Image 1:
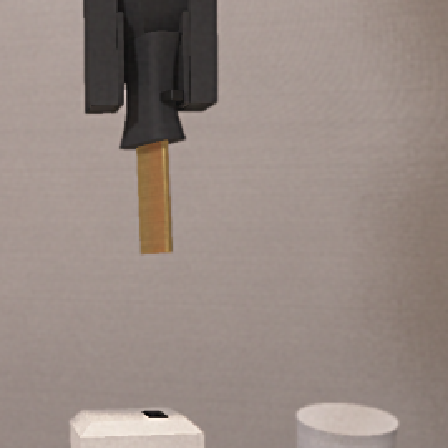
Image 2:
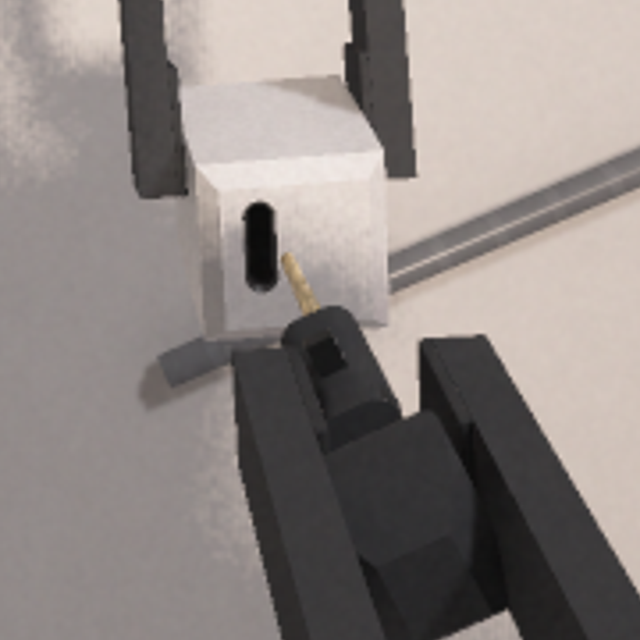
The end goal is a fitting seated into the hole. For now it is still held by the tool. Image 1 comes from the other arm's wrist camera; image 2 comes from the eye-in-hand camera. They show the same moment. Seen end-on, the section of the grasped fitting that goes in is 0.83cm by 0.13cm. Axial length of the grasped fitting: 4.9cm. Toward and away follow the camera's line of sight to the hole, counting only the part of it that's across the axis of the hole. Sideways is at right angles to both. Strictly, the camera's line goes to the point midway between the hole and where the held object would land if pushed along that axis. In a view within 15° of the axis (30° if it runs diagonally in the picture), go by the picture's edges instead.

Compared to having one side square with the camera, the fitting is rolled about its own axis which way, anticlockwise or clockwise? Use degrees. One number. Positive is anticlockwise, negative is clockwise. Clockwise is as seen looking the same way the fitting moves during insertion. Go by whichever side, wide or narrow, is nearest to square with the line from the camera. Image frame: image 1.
33

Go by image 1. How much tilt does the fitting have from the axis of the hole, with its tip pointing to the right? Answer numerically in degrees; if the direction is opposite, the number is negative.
0

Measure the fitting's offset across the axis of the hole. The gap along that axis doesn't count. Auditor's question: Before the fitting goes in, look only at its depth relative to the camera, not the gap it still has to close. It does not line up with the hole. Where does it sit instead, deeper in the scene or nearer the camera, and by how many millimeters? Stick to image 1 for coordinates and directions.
Nearer the camera, 8 mm

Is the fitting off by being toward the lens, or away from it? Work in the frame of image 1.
Toward the lens, 8 mm.

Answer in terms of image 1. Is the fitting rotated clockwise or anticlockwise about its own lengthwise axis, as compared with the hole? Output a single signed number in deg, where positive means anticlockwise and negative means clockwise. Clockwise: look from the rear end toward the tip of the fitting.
23

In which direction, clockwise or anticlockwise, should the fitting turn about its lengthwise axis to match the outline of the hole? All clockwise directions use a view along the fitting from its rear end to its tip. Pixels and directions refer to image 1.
Clockwise

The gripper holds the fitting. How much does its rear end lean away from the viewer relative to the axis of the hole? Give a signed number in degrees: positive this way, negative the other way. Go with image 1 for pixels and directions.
-2

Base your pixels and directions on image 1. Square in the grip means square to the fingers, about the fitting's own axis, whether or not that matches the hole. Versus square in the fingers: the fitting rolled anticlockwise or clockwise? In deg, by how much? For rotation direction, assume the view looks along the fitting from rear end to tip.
Anticlockwise, 23°

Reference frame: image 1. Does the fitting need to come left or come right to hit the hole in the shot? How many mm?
Left, 1 mm

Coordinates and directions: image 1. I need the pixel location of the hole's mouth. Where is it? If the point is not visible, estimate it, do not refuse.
(154, 414)

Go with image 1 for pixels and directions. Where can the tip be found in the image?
(156, 253)

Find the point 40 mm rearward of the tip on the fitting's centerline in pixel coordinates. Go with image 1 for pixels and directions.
(146, 4)

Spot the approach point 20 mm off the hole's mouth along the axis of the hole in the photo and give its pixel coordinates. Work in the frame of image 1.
(149, 296)

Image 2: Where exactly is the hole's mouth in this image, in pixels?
(260, 247)

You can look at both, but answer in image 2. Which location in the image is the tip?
(303, 289)

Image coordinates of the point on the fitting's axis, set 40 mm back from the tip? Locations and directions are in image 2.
(404, 522)

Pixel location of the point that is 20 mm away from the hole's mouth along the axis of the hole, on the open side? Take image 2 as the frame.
(293, 335)

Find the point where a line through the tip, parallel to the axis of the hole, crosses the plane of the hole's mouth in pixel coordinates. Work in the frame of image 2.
(257, 176)

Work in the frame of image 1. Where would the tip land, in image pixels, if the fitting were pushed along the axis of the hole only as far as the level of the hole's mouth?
(163, 420)
